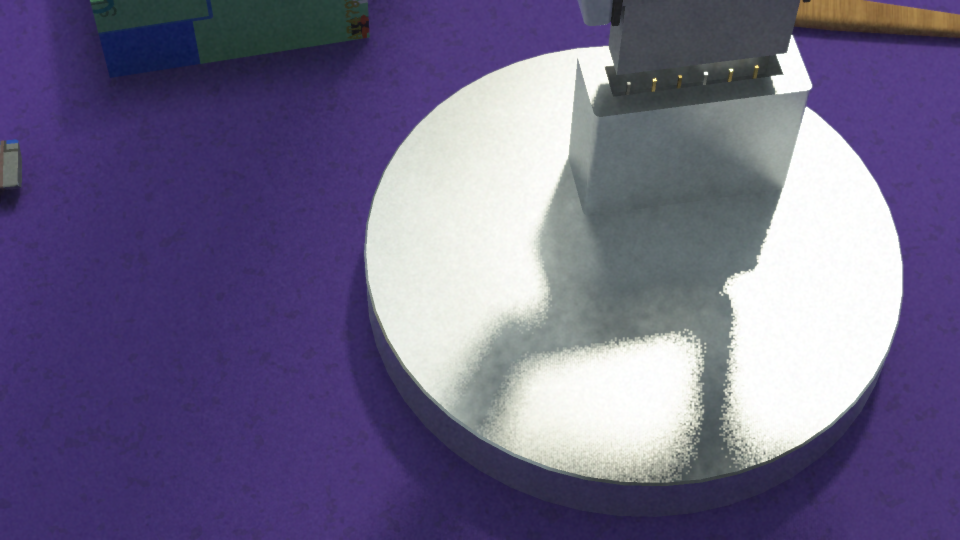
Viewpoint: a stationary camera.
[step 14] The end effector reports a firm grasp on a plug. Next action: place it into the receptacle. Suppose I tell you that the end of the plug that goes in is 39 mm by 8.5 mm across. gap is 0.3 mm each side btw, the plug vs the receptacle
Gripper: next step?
It's lined up and straight, so guide it straight in.
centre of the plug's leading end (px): (697, 51)
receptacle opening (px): (693, 70)
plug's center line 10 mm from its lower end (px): (703, 19)
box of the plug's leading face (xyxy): [608, 26, 786, 76]
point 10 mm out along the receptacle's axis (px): (699, 40)
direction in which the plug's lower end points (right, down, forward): [-0.01, 0.57, 0.82]
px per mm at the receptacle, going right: 4.4
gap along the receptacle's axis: 6.5 mm
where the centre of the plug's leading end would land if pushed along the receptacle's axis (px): (693, 70)
